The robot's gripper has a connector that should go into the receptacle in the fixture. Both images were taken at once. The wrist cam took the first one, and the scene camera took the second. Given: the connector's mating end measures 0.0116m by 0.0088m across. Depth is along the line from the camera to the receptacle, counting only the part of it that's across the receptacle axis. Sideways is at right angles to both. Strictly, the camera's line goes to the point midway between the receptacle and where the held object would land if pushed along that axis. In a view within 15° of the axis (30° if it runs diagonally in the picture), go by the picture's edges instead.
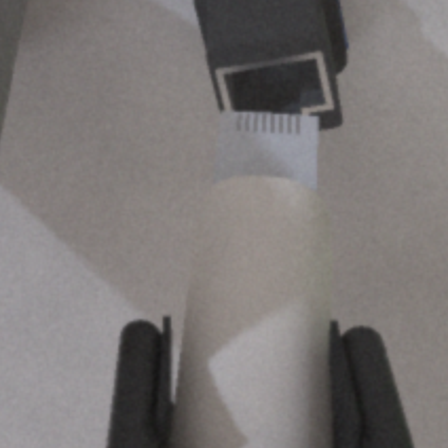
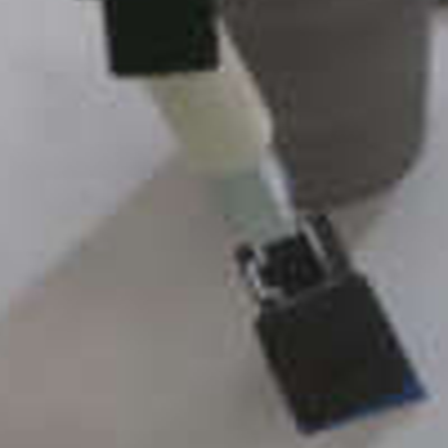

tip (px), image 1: (268, 133)
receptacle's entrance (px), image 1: (274, 89)
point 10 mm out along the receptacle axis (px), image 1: (277, 132)
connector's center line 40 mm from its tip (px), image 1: (253, 392)
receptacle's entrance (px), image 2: (294, 263)
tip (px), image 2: (270, 215)
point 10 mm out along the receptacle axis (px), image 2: (274, 217)
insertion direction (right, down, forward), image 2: [0.18, 0.55, 0.81]
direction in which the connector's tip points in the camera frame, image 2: [0.27, 0.58, 0.77]
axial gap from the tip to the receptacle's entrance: 10 mm
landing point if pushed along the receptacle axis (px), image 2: (290, 259)
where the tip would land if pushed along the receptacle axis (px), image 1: (266, 92)

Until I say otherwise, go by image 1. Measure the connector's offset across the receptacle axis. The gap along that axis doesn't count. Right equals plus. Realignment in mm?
1 mm

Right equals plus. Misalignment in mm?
-1 mm

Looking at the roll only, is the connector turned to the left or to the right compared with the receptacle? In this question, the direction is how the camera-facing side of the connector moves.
right

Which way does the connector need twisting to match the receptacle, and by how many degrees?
Counterclockwise, 12°

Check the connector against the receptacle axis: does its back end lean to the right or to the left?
left

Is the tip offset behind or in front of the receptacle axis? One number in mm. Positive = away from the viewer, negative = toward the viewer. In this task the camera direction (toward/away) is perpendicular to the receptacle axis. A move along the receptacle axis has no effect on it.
1
